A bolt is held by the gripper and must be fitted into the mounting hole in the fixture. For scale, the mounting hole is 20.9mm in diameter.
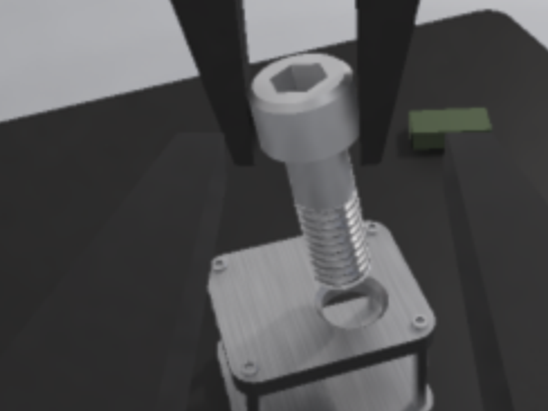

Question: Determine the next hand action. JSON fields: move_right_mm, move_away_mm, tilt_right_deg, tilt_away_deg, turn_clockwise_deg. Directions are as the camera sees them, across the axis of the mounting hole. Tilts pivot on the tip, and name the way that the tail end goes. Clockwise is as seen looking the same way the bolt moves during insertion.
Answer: {"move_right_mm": 2.5, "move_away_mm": -1.4, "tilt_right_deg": 8, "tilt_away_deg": -2, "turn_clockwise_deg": 0}
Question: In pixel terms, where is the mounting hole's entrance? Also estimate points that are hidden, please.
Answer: [351, 300]
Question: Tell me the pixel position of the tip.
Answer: [342, 270]
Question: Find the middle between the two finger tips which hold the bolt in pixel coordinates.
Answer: [308, 158]
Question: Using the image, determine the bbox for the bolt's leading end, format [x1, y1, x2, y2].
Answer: [315, 251, 369, 289]
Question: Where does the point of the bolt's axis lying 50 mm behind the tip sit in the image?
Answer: [314, 146]
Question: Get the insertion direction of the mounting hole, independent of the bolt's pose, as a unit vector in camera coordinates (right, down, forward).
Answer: [0.04, 0.84, 0.54]
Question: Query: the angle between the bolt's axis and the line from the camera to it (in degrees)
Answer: 48°
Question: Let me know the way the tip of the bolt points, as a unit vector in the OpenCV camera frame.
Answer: [0.17, 0.85, 0.51]
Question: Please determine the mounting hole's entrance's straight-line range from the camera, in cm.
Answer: 32.2 cm
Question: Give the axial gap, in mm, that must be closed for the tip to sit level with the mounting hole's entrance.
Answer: 12.6 mm
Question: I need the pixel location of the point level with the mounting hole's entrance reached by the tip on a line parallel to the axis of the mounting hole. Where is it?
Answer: [343, 297]
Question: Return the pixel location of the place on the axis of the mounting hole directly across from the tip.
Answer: [350, 272]
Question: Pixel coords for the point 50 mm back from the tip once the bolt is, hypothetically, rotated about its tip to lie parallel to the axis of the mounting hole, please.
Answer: [336, 148]
